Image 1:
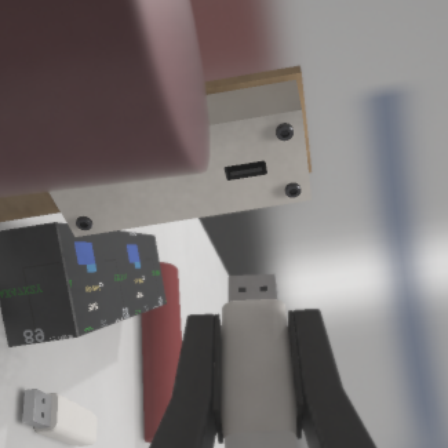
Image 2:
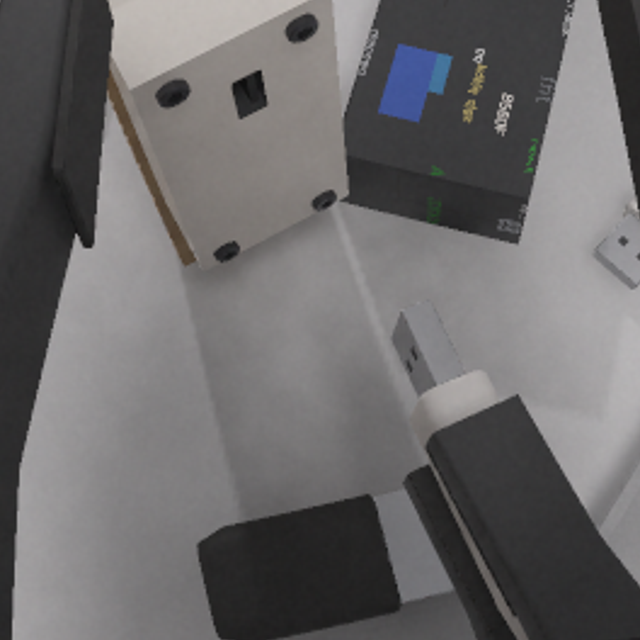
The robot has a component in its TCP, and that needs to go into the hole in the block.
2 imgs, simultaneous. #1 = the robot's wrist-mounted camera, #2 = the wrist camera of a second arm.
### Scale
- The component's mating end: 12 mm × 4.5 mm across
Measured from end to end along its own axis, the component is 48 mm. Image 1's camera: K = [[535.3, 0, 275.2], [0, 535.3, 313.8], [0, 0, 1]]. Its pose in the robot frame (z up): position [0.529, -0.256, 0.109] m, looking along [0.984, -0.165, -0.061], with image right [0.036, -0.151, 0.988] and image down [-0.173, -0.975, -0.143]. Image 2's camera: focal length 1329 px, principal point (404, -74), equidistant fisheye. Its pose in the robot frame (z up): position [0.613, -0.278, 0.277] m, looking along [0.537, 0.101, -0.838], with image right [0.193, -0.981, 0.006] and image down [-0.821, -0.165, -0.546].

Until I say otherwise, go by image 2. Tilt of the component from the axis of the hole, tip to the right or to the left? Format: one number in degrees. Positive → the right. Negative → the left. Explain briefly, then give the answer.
Tip at (409, 318)
10 mm back along its center line: (439, 381)
If it were straight, that would be at (446, 377)
The difference has a component of 8.3 px to the left
At about 7.27 px/mm, that's 8.3 / 7.27 = 1.1 mm
Its tail end leans asin(1.1 / 10) = 6° that way, so its tip points to the right
Final answer: 6

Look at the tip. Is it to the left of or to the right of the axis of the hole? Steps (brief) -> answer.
Tip at (409, 318), hole at (249, 95)
Gap along the axis ≈ 41.8 mm
Pushed straight in, it lands at (268, 87)
Its miss has a component of 20.0 px to the right
Scale that way ≈ 6.6 px/mm
Offset = 20.0 / 6.6 = 3.0 mm
Final answer: Right

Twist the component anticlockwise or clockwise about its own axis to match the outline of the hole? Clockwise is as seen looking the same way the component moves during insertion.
Anticlockwise
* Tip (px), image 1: (252, 281)
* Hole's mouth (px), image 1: (245, 170)
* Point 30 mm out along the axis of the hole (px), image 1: (250, 239)
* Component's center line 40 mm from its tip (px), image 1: (258, 410)
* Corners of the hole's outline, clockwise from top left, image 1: (223, 167), (265, 160), (267, 174), (227, 180)
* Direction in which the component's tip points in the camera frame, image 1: [-0.06, -0.70, 0.71]
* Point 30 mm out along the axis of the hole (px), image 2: (348, 259)
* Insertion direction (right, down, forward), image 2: [-0.51, -0.72, 0.47]
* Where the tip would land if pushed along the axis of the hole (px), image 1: (246, 179)

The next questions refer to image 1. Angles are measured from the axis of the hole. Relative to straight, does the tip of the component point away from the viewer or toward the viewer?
away

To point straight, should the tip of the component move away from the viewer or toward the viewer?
toward
